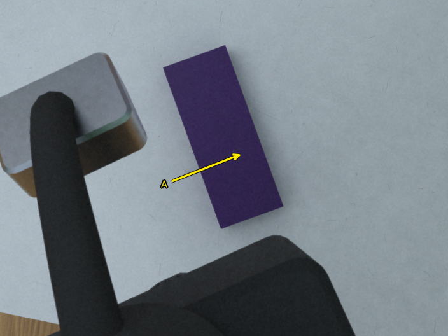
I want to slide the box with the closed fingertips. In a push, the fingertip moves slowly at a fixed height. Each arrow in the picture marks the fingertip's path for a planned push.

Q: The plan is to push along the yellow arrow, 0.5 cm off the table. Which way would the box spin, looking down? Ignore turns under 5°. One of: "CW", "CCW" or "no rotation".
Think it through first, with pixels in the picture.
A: The push goes from (172, 180) to (238, 155).
In the picture, it goes mostly right.
The center of mass is at (222, 137).
The push's line passes below the center of mass.
Pushing right, below the center of mass, turns it counterclockwise.
Answer: CCW
